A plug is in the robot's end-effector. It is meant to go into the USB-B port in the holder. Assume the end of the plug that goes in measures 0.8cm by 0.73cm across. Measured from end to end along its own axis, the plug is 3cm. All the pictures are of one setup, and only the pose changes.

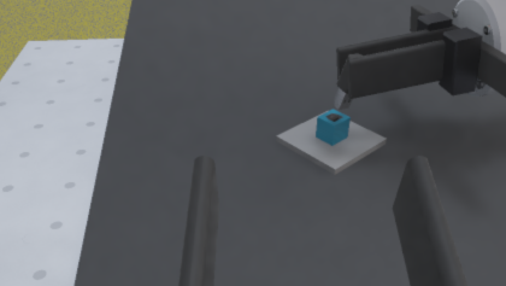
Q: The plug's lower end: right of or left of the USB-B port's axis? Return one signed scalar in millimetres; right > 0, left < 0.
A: 2.6
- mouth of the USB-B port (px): (333, 117)

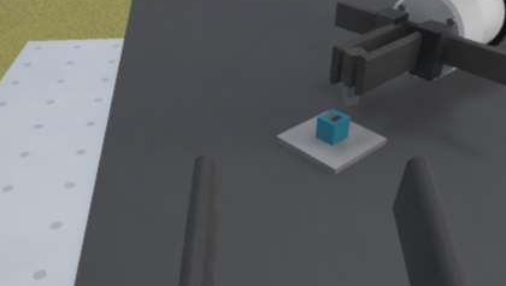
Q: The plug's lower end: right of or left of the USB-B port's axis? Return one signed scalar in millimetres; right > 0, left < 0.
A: 7.8
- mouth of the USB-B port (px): (333, 117)
